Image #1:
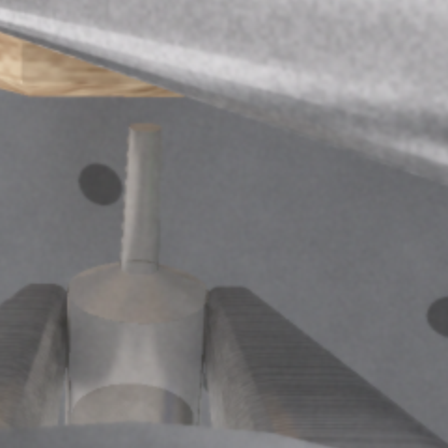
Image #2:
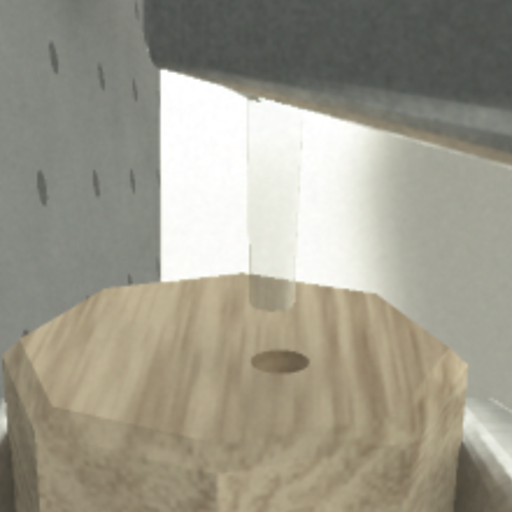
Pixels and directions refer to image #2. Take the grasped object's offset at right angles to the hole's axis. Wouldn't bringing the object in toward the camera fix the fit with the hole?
No

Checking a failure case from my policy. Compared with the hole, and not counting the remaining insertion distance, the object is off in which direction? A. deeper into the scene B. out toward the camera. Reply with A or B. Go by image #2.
B

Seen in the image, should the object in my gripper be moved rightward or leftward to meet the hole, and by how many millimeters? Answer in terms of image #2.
Rightward, 0.8 mm

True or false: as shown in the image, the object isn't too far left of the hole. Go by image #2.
False

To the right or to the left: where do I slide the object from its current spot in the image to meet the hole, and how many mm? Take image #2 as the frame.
To the right, 0.8 mm
